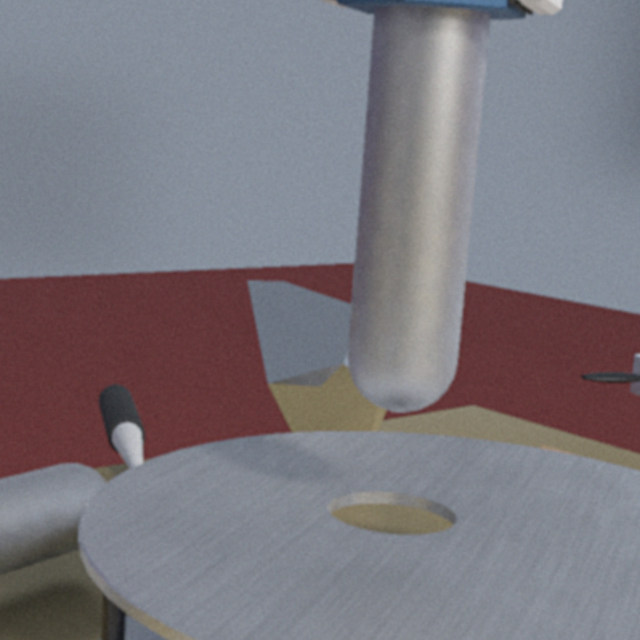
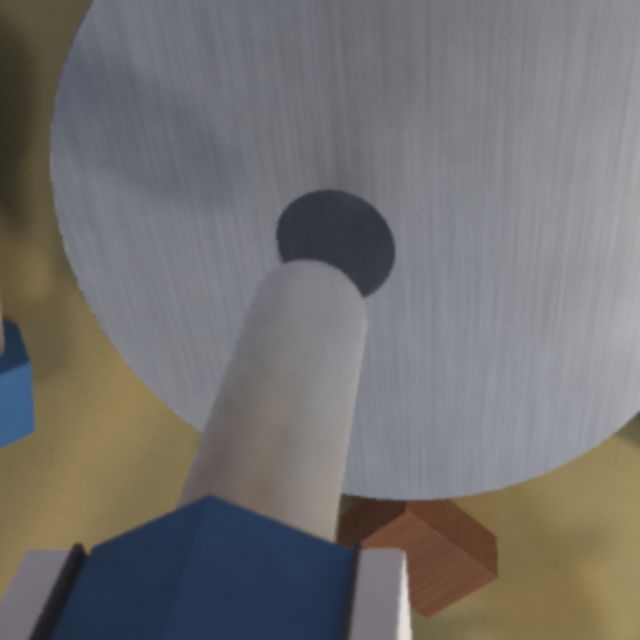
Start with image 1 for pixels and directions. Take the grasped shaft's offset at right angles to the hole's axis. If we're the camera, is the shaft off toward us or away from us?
away from us
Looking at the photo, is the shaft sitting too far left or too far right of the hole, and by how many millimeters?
Too far left, 1 mm
